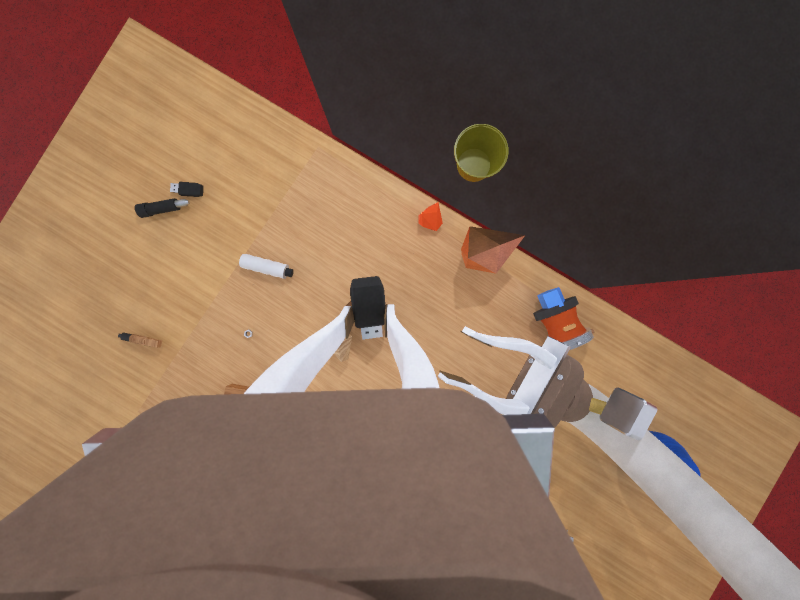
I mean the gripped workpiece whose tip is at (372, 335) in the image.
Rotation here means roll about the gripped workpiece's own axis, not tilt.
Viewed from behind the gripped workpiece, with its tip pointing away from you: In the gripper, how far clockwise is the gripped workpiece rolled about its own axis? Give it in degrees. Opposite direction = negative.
-8
